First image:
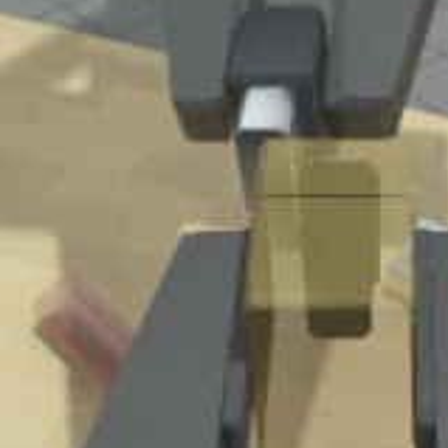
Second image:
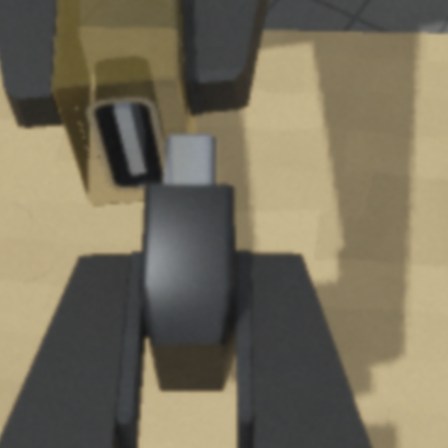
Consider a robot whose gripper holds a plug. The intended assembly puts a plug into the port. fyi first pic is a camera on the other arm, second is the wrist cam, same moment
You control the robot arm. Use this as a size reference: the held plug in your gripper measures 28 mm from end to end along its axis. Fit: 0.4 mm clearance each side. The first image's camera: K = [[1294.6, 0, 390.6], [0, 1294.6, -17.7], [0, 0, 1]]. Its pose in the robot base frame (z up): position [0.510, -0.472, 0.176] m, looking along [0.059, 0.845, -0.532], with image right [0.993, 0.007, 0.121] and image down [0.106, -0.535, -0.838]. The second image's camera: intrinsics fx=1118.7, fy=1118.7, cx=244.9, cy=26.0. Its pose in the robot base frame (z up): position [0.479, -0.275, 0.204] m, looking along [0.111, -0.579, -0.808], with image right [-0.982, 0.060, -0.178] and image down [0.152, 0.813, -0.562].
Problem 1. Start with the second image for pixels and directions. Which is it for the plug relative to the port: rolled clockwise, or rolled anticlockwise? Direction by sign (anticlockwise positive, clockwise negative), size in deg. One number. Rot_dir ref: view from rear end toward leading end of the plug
-3.6

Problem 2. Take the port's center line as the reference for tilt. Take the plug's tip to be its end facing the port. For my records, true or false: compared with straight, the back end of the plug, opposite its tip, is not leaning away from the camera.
False

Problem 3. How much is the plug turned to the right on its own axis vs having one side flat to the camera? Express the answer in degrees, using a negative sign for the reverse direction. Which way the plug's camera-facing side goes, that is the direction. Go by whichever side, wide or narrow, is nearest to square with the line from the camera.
-2.5

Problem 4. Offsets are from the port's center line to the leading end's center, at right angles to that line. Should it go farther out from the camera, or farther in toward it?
Farther out from the camera, 2 mm.

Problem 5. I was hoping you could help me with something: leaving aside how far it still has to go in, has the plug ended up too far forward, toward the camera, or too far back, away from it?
forward

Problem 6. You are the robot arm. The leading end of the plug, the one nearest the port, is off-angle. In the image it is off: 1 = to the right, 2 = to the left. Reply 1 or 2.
1

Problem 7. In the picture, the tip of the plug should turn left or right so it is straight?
left

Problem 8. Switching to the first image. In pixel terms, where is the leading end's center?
(268, 192)

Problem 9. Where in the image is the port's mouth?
(340, 228)

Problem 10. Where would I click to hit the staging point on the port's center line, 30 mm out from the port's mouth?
(346, 66)

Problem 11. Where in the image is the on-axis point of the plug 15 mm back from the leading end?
(283, 115)

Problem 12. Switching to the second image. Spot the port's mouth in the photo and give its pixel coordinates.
(130, 146)

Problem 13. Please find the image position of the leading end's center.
(193, 171)

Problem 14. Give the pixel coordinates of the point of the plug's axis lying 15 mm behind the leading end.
(191, 270)

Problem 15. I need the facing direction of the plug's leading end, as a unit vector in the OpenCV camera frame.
[-0.01, -0.80, 0.59]

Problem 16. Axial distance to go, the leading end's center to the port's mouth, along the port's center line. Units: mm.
5 mm

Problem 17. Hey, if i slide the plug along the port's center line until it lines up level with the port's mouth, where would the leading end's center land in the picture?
(192, 139)

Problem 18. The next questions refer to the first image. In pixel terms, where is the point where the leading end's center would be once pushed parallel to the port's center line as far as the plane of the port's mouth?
(265, 226)
